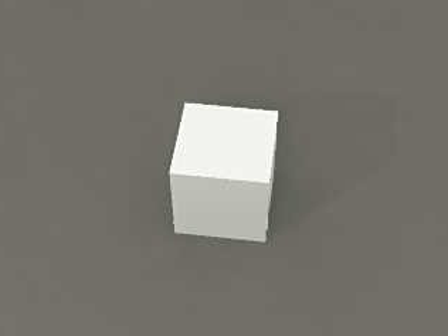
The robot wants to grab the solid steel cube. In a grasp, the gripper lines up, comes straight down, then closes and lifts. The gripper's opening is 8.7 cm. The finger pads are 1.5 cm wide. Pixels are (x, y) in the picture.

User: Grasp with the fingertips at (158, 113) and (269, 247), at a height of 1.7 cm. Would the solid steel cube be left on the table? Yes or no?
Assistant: No
